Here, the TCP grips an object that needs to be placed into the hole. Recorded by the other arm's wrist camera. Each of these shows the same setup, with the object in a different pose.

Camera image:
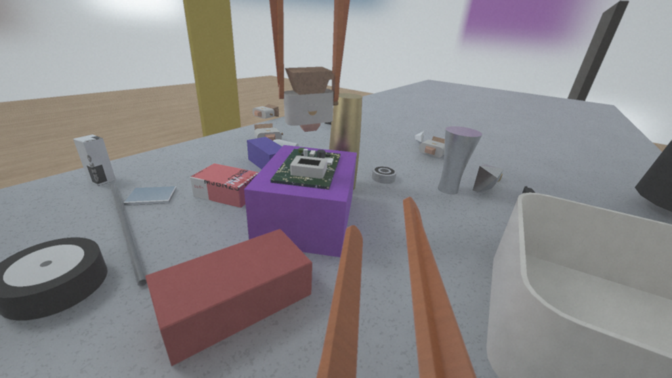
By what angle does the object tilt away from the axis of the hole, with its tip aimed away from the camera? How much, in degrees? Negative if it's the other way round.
3
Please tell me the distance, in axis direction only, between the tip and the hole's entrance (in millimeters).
23.8 mm

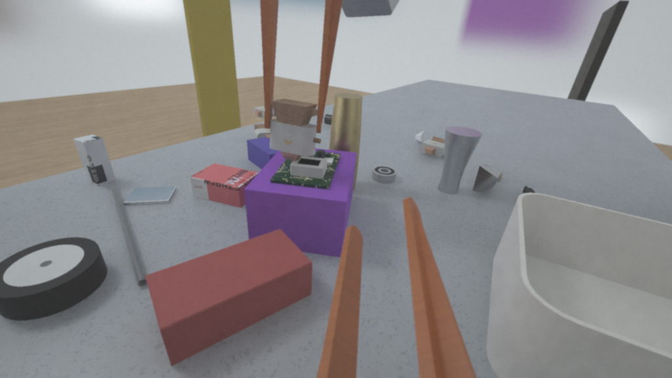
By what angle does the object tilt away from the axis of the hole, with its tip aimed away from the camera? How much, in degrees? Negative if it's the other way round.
-4
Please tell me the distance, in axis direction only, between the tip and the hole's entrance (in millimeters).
0.5 mm

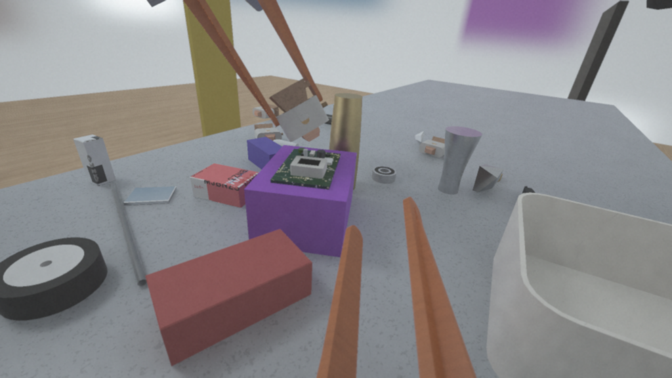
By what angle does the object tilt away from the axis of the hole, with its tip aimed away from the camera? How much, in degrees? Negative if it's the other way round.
-8
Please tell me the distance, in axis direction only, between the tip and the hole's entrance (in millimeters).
14.2 mm

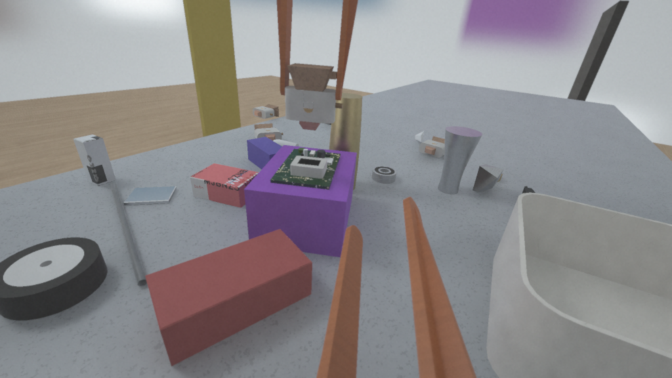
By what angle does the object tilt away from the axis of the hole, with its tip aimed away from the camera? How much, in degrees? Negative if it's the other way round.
0
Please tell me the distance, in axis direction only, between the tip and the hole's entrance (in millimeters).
26.4 mm

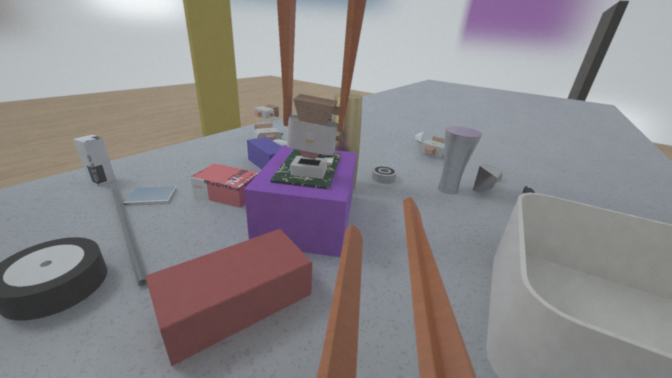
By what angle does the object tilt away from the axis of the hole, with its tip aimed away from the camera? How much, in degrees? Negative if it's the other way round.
1
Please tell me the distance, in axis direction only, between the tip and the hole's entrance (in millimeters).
5.2 mm

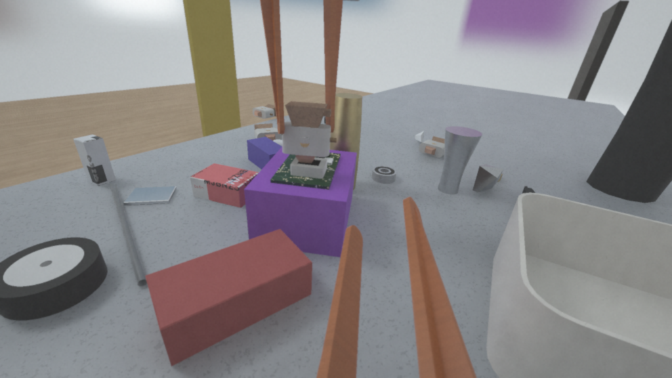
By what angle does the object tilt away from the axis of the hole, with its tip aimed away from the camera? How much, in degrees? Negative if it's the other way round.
-3
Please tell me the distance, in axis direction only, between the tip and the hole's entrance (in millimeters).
0.4 mm

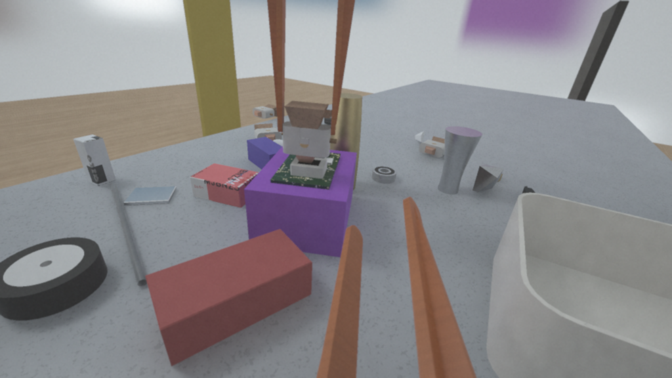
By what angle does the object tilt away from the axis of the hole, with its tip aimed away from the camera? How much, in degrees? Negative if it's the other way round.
0
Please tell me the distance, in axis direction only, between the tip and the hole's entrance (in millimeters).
0.1 mm

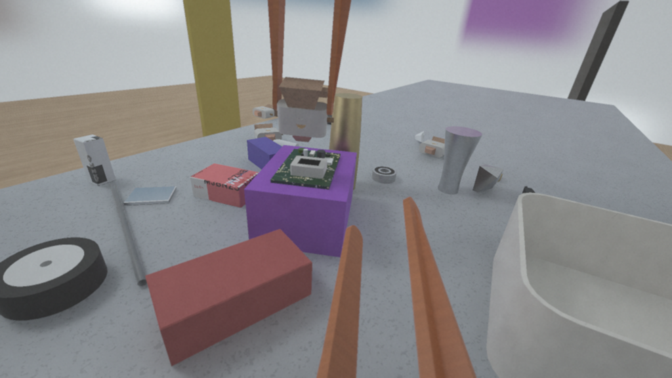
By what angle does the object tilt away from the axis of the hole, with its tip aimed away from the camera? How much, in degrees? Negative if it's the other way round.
11
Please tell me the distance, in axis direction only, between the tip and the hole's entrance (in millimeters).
16.2 mm
